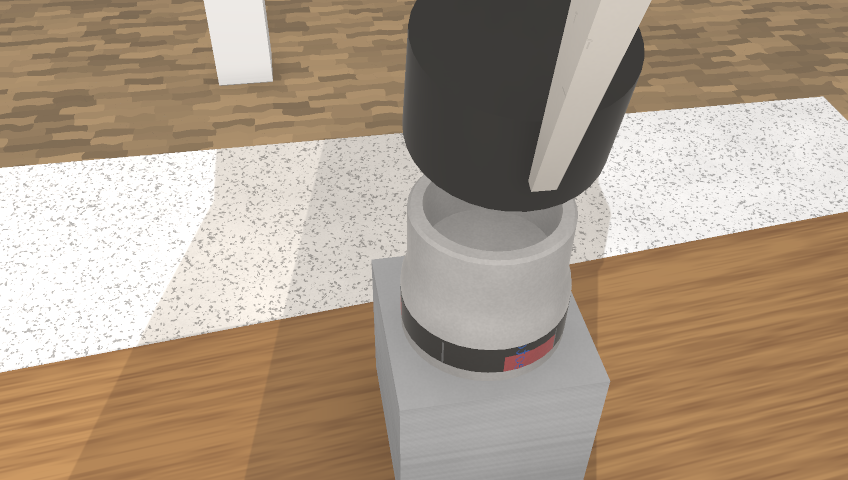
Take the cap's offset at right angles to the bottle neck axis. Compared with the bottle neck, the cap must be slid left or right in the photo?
Left

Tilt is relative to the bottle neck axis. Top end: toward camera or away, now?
toward

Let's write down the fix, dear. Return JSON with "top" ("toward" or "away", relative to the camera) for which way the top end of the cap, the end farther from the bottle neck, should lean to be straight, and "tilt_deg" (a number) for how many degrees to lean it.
{"top": "away", "tilt_deg": 13}

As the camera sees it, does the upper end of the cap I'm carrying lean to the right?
Yes

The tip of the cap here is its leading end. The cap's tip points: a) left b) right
a

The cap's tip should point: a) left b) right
b
